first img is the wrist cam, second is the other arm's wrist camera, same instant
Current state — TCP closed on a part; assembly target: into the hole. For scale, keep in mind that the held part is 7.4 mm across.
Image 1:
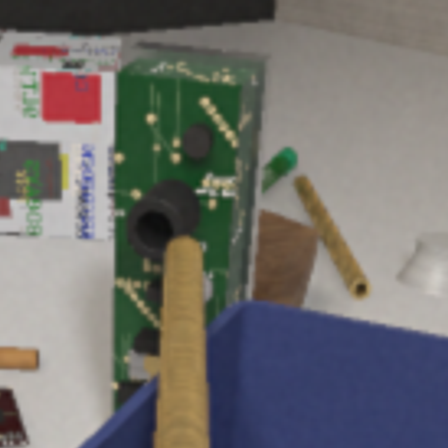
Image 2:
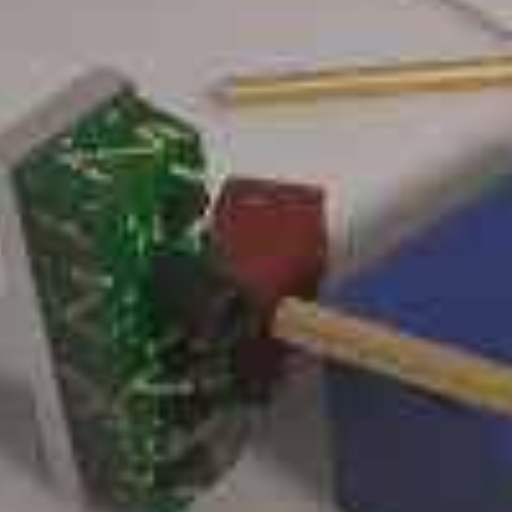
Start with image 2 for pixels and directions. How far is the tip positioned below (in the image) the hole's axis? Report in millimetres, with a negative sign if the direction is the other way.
-4.6
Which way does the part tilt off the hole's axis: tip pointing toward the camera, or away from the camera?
toward
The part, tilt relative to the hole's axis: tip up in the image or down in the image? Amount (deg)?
down, 11°
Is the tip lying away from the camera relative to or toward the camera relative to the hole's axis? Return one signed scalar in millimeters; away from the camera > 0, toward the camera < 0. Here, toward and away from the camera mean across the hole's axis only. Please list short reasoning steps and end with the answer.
Image 2: tip at [283, 317], hole at [231, 319]
Image 1: tip at [184, 256], hole at [154, 230]
Let g be the gap along the axis, d the offset away from image 2's camera, and s the offset downward in image 2
s ≈ -4.6 mm
In image 2 it looks 7.4 mm out along the axis: 0.85 g + 0.53 d = 7.4
In image 1 it looks 7.4 mm across the axis (right is positive): 0.96 d - 0.27 s = 7.4
Solving: g = 4.7 mm, d = 6.4 mm
So: 6.4
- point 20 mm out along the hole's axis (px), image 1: [126, 261]
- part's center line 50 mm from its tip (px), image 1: [183, 357]
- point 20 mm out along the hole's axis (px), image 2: [322, 371]
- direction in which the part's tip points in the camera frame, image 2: [-0.90, -0.31, 0.32]
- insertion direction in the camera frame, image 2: [-0.77, -0.46, 0.44]
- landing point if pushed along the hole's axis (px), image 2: [262, 305]
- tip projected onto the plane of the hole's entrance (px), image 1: [189, 248]
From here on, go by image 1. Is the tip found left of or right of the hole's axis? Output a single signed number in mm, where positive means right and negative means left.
7.3
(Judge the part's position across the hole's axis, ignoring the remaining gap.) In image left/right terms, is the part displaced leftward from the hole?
No
